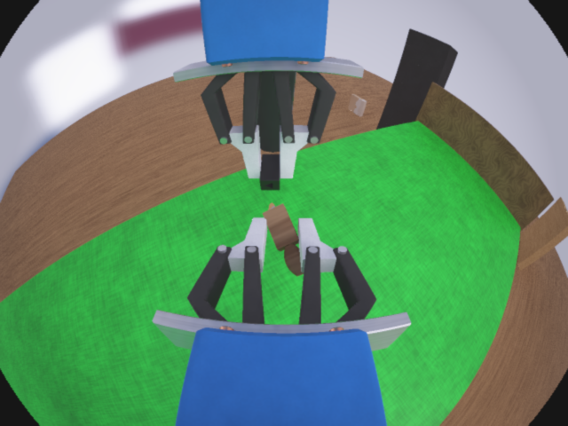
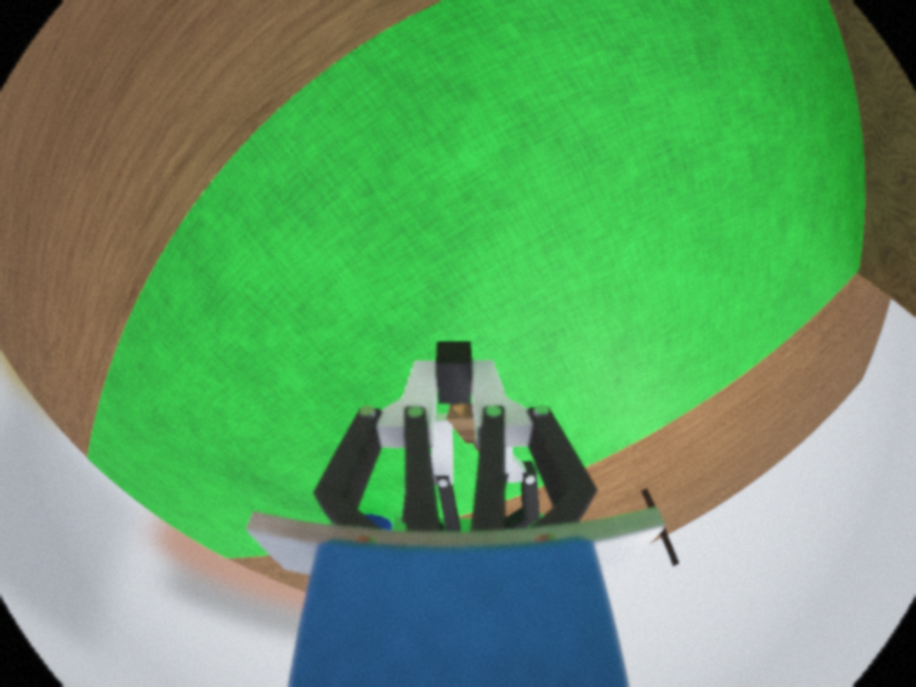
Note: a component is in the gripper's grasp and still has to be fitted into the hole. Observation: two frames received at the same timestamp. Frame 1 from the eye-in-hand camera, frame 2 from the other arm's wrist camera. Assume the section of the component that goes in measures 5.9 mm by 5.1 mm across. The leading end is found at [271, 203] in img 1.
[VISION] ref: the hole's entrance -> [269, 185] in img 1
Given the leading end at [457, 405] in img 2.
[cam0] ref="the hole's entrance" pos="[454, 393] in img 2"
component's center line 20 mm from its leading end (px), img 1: [282, 230]
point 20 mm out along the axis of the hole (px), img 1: [268, 212]
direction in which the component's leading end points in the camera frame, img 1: [-0.37, -0.84, 0.40]
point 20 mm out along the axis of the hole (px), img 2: [454, 420]
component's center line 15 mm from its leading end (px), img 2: [468, 421]
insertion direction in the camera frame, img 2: [0.00, -0.75, -0.67]
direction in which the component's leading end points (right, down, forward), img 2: [-0.37, -0.68, -0.63]
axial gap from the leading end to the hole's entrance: 12 mm
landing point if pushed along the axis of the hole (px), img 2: [457, 387]
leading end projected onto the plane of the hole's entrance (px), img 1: [272, 188]
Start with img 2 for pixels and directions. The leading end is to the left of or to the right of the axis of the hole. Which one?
right
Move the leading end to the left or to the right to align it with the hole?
left
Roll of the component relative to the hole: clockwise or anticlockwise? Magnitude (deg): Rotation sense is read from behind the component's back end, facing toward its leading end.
Unclear from this view: probably between 3 degrees anticlockwise and 34 degrees anticlockwise. I'd look again from closer, or from another side.
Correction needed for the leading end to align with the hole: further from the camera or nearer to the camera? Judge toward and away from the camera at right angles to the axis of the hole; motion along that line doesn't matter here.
nearer
